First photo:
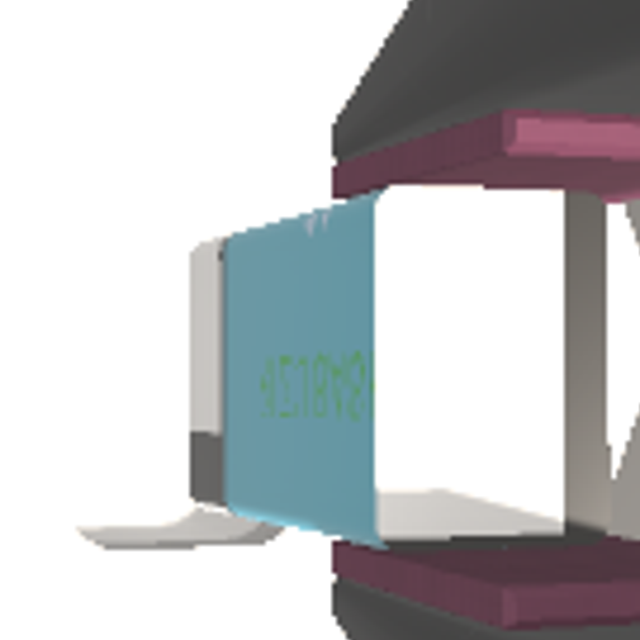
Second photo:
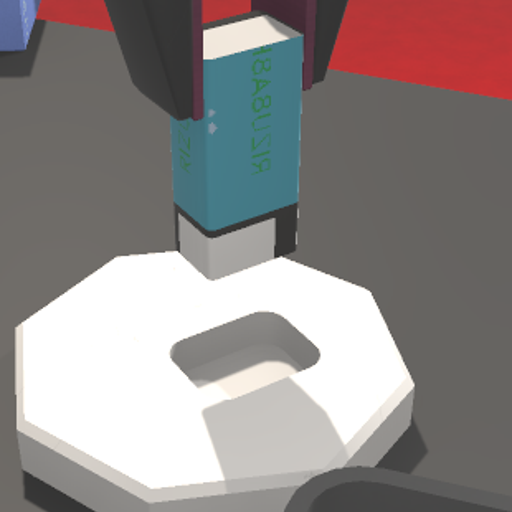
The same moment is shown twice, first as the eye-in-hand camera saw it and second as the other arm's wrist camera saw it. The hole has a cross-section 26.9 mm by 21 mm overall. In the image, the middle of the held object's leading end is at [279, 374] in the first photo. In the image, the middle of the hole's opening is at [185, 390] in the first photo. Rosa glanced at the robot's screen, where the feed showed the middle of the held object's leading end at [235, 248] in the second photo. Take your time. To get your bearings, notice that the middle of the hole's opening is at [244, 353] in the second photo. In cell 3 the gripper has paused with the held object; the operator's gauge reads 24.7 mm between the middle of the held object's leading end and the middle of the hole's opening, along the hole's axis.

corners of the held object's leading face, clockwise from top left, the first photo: [188, 240], [366, 245], [367, 504], [189, 509]
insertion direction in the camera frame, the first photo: [-0.37, 0.00, 0.93]
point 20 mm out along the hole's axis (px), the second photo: [245, 270]
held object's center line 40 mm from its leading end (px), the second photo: [234, 46]
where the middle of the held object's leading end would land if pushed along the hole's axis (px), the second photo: [235, 352]
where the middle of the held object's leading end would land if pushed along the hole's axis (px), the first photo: [200, 375]
